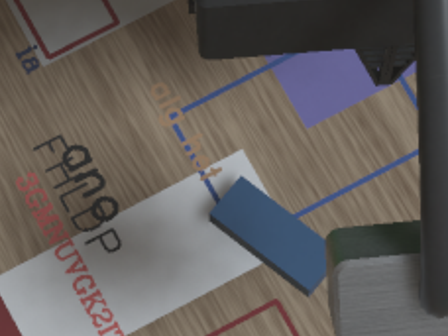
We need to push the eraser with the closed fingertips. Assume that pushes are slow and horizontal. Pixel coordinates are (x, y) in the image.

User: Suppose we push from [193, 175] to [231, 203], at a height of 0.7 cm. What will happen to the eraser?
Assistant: It slides along with almost no turn.
